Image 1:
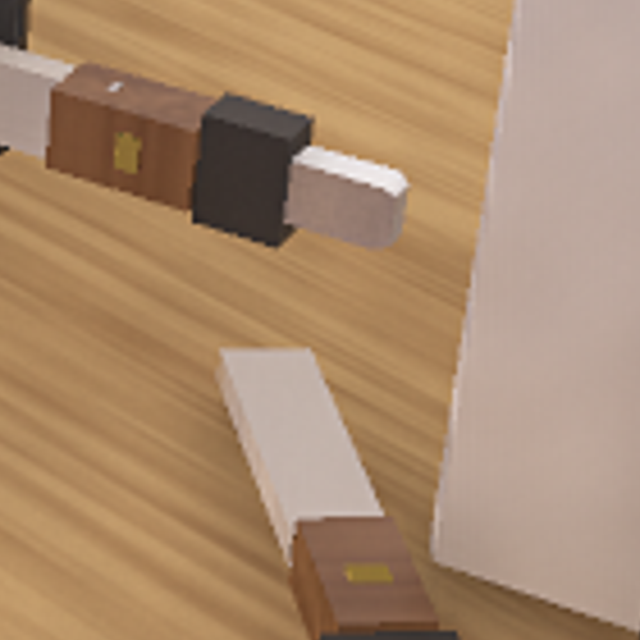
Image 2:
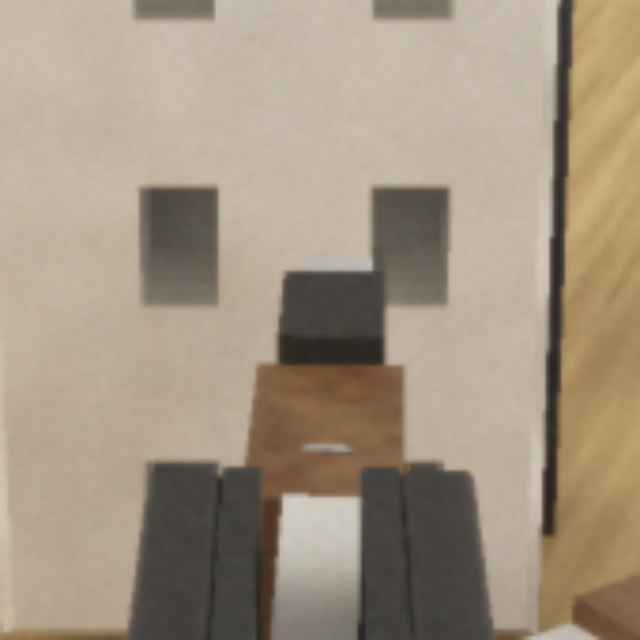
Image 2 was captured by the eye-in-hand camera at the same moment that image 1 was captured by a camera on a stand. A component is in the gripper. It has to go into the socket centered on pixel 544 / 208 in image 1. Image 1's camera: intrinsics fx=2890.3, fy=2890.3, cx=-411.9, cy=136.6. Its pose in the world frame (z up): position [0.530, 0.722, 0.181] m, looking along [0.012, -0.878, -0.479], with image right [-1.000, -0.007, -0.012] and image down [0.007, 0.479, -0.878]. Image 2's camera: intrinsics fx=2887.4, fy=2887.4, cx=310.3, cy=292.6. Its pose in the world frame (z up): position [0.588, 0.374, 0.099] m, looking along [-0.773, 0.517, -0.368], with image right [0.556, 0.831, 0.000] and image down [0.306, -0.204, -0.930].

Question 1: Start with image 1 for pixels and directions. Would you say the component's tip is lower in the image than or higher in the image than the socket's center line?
lower

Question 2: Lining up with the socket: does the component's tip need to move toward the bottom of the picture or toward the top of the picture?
up

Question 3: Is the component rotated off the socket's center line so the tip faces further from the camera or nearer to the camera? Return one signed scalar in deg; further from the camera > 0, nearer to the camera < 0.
-1

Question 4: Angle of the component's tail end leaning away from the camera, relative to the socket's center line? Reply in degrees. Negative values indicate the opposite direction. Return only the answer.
1

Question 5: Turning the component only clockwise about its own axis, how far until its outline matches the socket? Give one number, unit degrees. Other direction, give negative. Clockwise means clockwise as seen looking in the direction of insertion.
0

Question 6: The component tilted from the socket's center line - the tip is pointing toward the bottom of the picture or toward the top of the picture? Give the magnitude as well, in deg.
down, 1°

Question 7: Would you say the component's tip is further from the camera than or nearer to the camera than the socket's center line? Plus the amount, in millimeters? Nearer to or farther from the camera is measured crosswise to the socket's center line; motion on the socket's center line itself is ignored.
nearer, 9.3 mm

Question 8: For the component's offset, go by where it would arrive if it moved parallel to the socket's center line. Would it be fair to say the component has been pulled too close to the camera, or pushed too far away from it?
pulled

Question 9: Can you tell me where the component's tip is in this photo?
(399, 215)

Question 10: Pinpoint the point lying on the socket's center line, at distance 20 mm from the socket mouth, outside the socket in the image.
(356, 156)

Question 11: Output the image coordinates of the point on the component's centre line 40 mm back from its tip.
(48, 109)

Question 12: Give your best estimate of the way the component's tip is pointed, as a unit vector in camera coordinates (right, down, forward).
[0.81, 0.27, -0.52]

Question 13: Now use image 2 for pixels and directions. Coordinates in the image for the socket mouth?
(178, 247)

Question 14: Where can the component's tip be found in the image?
(339, 304)

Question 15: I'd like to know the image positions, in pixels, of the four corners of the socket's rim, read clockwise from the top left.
(138, 186), (217, 186), (219, 307), (141, 307)

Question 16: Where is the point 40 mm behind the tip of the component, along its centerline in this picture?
(321, 607)

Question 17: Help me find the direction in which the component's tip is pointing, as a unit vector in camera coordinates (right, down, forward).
[0.03, -0.37, 0.93]

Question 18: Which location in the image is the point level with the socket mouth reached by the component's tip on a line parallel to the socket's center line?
(337, 238)

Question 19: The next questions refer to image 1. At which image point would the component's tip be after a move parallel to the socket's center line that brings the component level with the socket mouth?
(511, 246)

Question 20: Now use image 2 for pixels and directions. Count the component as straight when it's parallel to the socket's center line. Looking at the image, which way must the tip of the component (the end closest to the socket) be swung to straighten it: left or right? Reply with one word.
left
